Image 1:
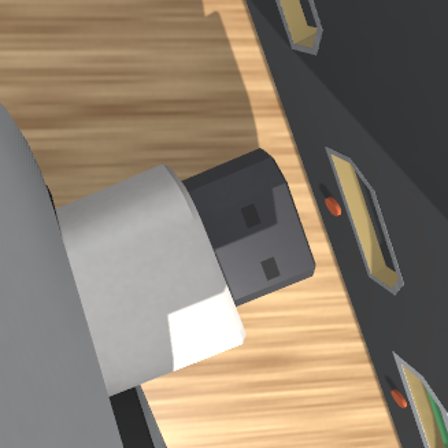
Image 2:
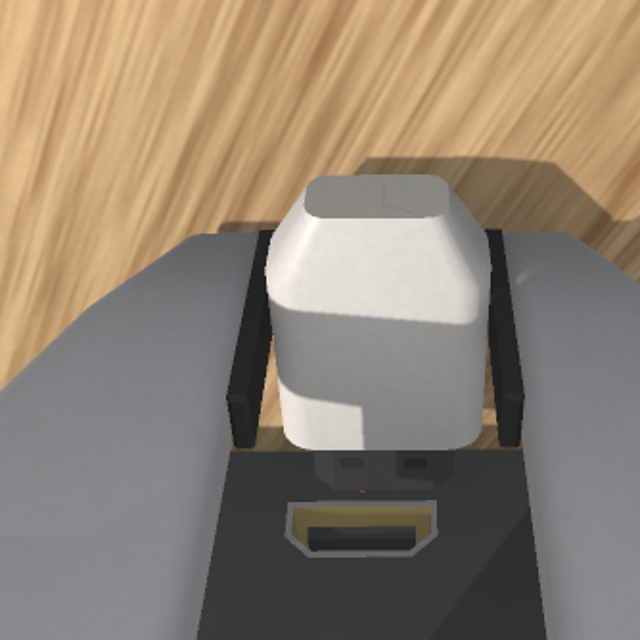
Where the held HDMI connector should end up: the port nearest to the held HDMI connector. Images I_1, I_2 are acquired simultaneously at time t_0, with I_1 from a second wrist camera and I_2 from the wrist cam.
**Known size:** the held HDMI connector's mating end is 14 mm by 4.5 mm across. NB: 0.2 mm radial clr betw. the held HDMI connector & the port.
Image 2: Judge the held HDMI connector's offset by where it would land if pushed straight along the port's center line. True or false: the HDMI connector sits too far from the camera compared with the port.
True
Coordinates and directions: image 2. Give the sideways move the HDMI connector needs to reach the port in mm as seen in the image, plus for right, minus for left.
-2.8 mm
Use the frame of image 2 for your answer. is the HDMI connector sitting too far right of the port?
yes
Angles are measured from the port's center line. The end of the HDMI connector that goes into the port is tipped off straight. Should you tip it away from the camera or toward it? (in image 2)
away
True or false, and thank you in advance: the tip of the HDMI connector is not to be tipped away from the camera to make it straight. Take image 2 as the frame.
False
